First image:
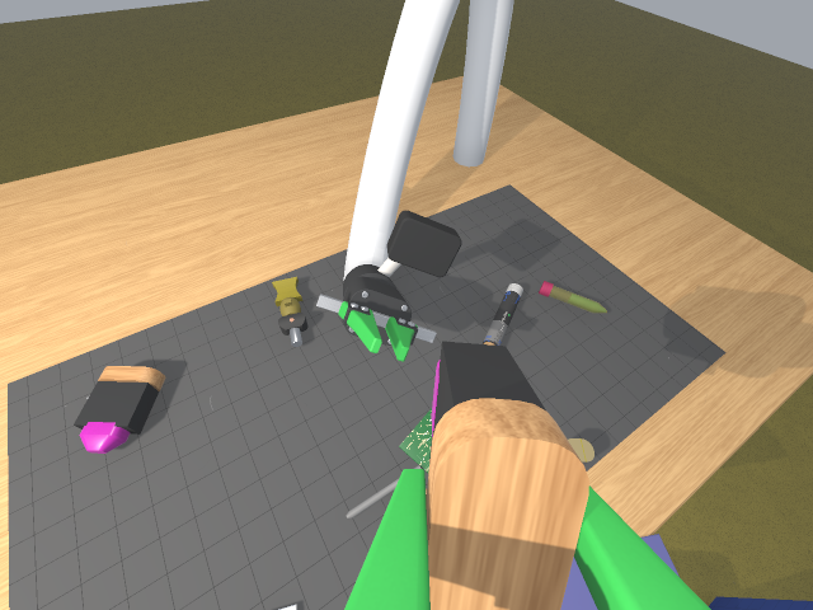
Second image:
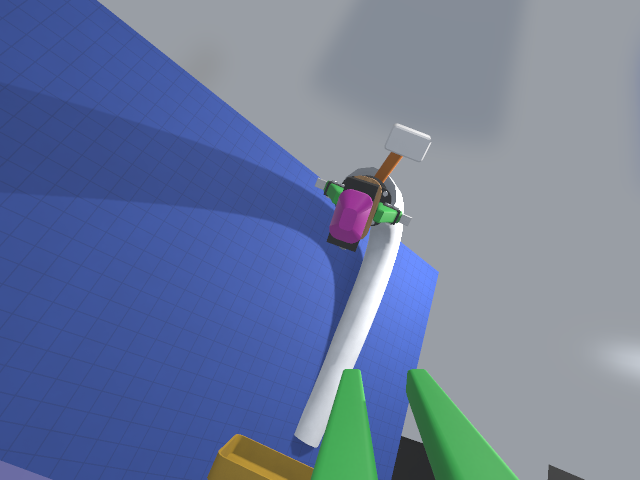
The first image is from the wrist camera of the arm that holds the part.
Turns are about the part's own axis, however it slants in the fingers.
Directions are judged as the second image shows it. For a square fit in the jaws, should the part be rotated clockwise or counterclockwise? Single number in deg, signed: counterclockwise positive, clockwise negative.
-4.8
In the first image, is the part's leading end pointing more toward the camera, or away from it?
away
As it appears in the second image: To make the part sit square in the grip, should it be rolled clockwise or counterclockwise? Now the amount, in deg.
4.8 degrees clockwise
